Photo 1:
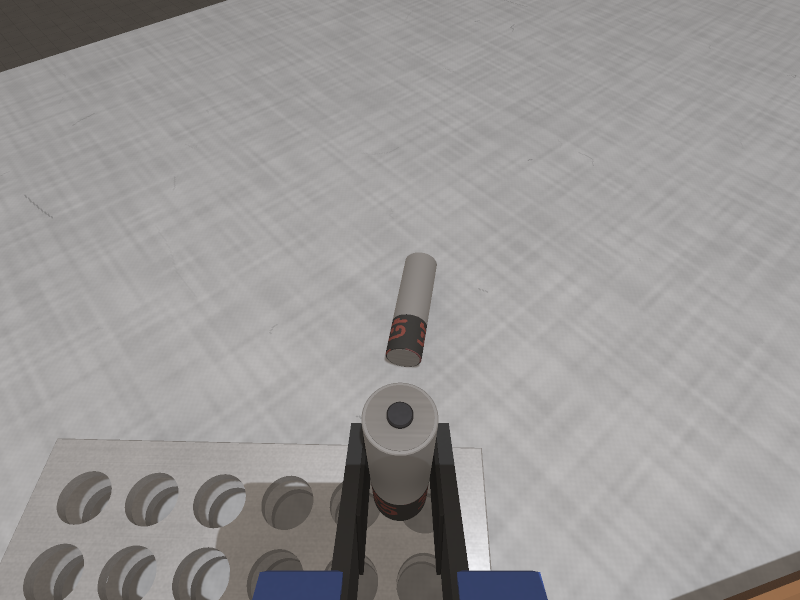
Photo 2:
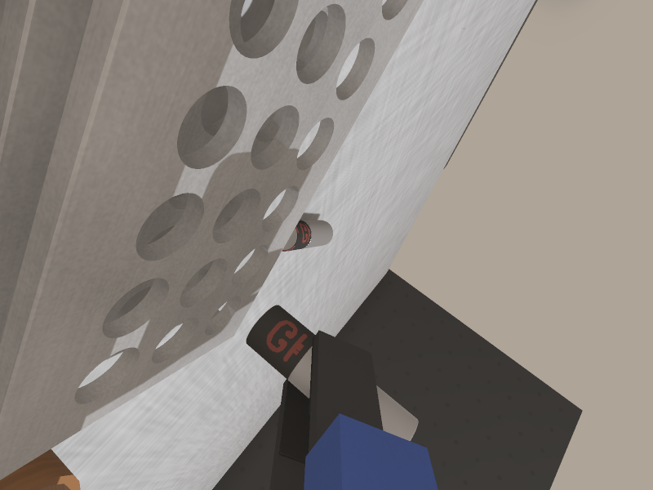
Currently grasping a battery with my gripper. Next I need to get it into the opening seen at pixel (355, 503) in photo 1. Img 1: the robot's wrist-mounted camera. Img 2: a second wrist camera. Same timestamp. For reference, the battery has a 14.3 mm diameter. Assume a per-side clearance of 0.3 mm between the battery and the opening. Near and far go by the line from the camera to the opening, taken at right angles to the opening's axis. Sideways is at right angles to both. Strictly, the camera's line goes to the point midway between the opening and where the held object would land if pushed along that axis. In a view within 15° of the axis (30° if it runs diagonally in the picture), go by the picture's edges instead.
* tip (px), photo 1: [399, 492]
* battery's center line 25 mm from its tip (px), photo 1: [399, 461]
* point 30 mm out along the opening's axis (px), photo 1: [346, 470]
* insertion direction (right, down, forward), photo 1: [0.00, 0.60, 0.80]
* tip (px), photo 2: [262, 323]
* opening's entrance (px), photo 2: [250, 265]
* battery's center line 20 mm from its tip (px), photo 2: [315, 368]
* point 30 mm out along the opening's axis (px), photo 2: [332, 331]
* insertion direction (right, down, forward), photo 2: [-0.78, -0.58, 0.23]
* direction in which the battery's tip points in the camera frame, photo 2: [-0.78, -0.58, 0.23]
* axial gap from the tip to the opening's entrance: 11.9 mm
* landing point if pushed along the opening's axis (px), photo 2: [233, 298]
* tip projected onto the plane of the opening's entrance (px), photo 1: [399, 504]

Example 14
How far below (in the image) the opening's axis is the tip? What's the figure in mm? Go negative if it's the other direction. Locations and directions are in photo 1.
0.2

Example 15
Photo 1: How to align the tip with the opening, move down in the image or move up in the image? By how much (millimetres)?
0.2 mm up

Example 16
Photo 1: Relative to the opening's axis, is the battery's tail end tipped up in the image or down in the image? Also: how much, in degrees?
0 deg
